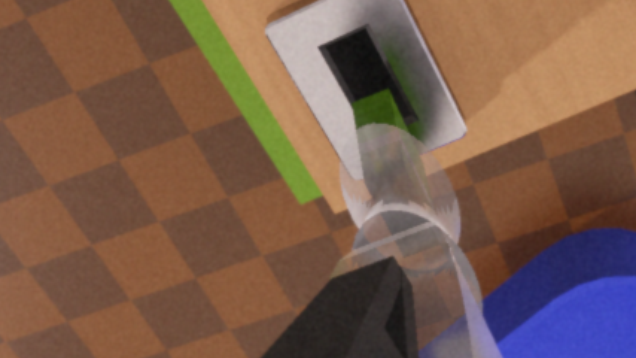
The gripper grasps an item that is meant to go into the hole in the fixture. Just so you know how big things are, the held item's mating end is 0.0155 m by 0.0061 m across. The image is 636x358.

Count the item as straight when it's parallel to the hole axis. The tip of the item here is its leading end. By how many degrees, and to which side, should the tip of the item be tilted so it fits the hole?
5.6° to the right
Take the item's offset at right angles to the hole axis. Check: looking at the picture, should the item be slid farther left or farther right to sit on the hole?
Farther left
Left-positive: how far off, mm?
-2.7 mm
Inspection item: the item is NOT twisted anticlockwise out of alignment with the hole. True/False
True
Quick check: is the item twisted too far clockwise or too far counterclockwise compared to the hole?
clockwise
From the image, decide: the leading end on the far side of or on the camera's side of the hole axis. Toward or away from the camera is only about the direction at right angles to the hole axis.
Far side
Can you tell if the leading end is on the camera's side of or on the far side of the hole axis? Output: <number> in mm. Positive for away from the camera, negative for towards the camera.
7.4
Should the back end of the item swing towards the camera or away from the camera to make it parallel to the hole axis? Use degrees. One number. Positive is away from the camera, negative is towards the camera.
-5.1
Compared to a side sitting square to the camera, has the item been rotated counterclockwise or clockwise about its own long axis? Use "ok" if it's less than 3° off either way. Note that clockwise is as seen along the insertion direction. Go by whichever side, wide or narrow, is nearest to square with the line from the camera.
Counterclockwise
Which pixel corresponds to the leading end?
(388, 132)
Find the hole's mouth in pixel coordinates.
(369, 84)
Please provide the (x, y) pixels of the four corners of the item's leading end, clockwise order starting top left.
(352, 102), (388, 88), (421, 159), (388, 172)
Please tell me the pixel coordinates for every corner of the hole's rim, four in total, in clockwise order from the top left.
(325, 49), (365, 30), (411, 117), (373, 134)
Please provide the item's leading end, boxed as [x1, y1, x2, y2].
[352, 88, 421, 172]
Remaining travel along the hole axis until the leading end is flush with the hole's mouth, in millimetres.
1.6 mm
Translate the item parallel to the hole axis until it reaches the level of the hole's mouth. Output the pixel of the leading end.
(387, 126)
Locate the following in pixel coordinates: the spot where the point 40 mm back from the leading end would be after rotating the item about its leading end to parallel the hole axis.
(393, 288)
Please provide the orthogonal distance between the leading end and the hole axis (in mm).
7.9 mm
